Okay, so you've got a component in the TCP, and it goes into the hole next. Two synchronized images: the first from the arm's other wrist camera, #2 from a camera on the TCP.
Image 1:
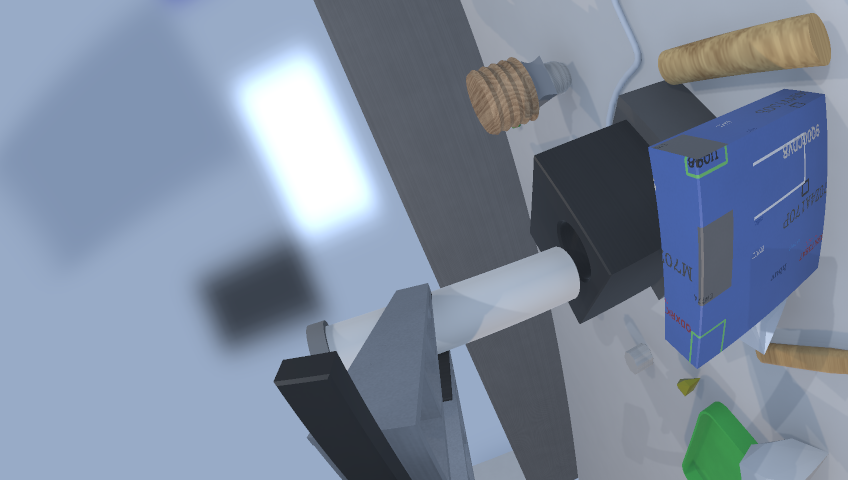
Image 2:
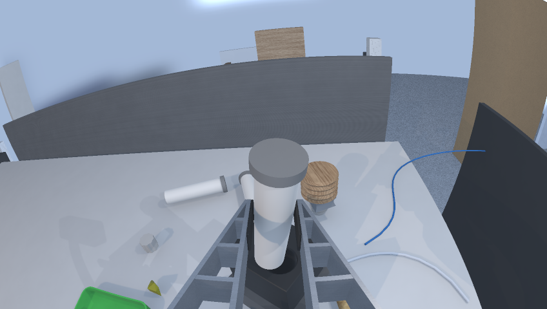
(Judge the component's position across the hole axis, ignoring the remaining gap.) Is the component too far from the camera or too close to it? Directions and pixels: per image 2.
Too far from the camera, by 1.8 mm.

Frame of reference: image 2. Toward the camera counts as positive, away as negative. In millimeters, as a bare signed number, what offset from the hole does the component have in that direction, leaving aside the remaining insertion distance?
-1.8

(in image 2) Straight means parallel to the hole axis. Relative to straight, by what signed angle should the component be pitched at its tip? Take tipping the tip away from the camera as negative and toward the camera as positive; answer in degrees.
+9°

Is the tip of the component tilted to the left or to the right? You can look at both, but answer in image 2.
The tip is tilted to the left.

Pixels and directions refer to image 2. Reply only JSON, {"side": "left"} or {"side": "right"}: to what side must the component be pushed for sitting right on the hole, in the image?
{"side": "right"}

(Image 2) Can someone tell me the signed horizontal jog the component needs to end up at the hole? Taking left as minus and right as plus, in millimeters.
+9.4 mm

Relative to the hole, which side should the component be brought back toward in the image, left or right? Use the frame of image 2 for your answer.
Right
